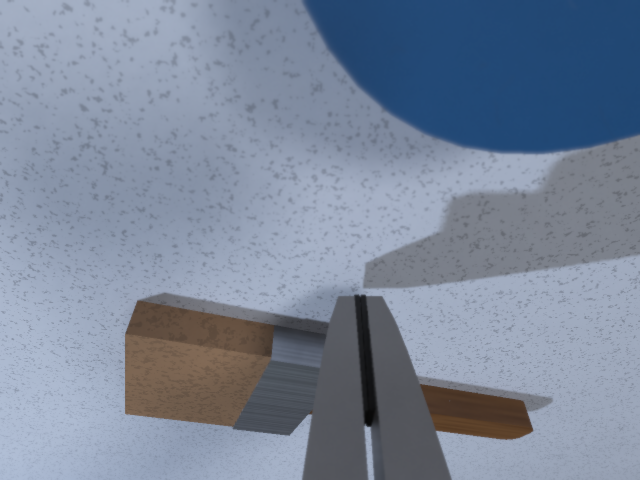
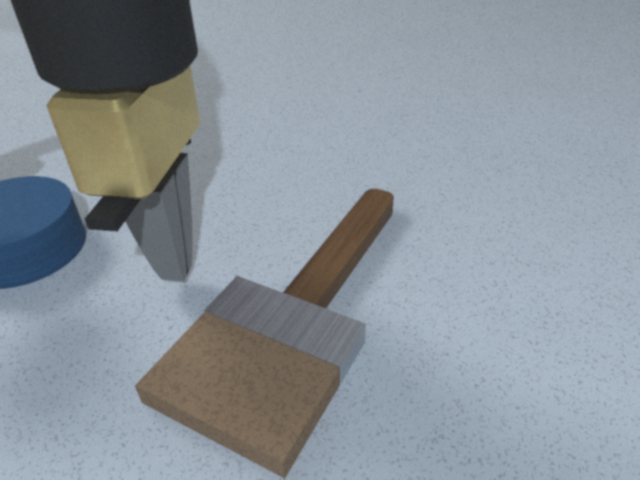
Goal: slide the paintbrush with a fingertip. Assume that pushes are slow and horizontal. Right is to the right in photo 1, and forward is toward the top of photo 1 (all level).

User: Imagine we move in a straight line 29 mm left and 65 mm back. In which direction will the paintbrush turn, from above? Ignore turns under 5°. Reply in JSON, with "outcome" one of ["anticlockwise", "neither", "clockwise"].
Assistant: {"outcome": "anticlockwise"}

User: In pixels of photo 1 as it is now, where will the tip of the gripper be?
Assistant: [276, 395]
